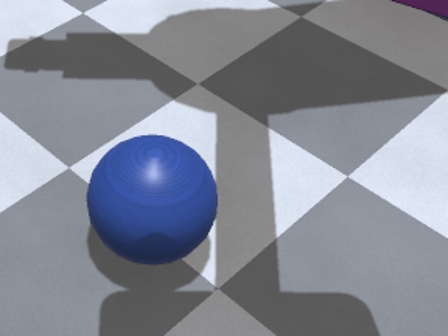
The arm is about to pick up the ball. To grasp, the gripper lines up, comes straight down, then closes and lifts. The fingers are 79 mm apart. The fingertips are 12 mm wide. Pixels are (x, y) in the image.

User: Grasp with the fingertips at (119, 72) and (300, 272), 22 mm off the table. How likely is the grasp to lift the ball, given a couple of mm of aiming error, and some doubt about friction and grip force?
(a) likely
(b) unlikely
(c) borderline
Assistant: c
